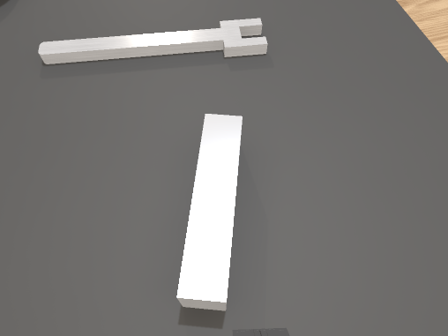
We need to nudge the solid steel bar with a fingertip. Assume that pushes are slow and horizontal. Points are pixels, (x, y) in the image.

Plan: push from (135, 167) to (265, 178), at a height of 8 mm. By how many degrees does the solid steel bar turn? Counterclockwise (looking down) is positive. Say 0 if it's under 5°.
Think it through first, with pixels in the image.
In the image, it goes mostly right.
The center of mass is at (214, 205). Projected to the push's height, it's at (215, 209).
The push's line passes above the center of mass.
Pushing right, above the center of mass, turns it clockwise.
Answer: -52
